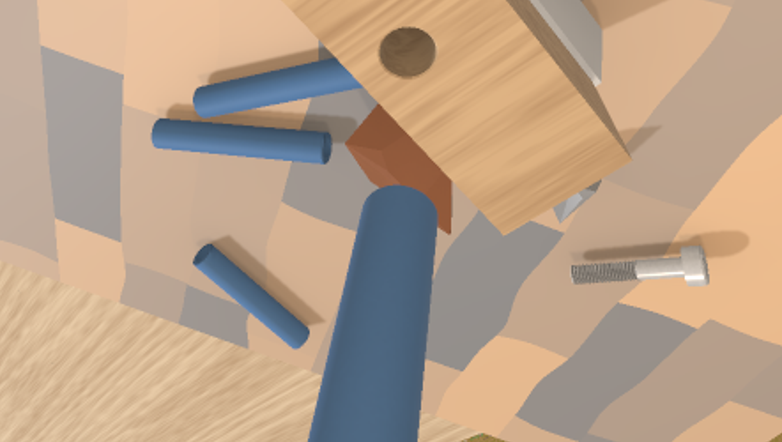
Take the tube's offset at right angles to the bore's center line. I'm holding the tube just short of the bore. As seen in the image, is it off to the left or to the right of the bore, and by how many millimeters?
To the left, 2.7 mm
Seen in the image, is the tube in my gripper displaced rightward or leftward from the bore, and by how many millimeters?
Leftward, 2.7 mm
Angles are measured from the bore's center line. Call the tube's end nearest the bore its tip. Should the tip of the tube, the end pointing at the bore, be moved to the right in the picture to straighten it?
No
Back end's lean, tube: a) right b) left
b
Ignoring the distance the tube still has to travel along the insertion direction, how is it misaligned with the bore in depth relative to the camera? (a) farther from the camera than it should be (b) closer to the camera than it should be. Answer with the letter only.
a
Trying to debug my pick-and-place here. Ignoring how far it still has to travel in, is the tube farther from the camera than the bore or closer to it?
Farther
